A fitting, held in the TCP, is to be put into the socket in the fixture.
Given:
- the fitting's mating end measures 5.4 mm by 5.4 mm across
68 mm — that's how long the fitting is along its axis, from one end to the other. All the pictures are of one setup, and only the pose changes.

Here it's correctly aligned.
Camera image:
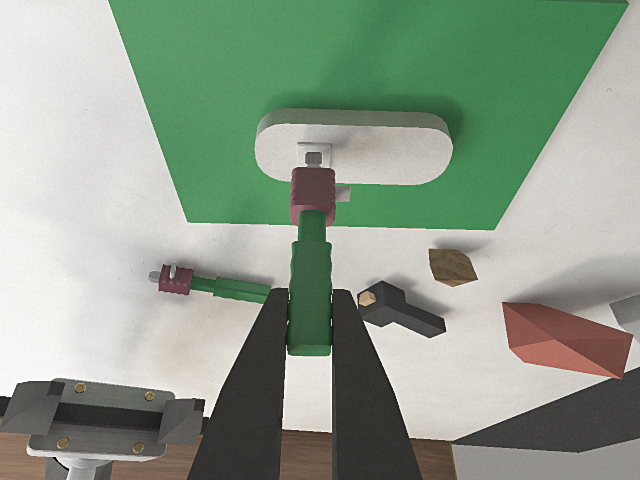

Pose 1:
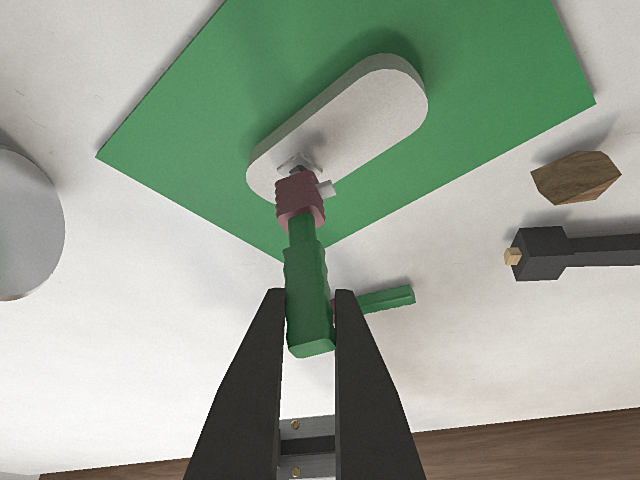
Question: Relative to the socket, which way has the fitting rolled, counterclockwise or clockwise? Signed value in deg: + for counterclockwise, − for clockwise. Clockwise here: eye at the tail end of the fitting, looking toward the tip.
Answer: -23

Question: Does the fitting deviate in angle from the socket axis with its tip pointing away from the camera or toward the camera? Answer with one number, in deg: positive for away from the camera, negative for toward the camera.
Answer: 4

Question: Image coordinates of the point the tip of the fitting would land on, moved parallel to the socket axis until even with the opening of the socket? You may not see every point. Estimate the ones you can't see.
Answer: (297, 174)

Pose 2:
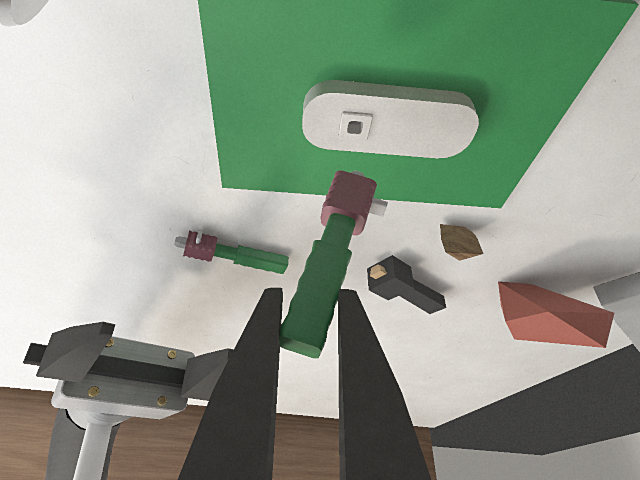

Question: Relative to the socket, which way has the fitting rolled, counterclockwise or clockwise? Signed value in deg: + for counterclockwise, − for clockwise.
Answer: -1

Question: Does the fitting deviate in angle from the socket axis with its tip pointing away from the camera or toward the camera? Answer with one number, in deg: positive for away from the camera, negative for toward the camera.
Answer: 4

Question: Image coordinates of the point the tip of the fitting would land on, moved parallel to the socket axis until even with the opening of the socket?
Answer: (354, 123)

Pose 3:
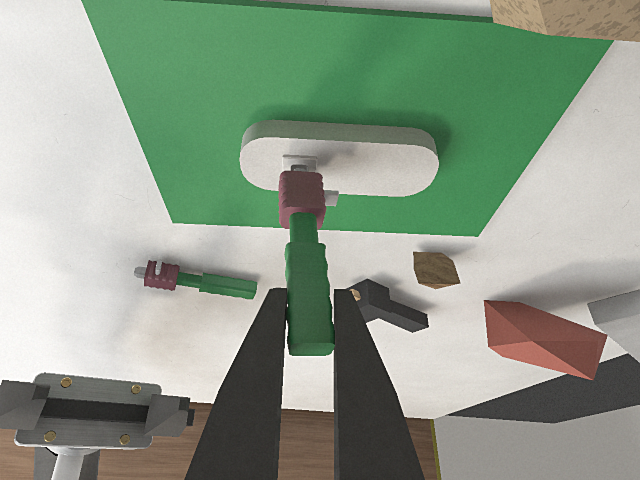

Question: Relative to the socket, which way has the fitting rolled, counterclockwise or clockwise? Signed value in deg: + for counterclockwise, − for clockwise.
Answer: -6

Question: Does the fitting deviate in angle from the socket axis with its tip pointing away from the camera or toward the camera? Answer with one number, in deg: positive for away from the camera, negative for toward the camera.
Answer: 6

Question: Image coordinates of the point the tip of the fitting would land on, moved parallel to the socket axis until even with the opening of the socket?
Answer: (299, 171)
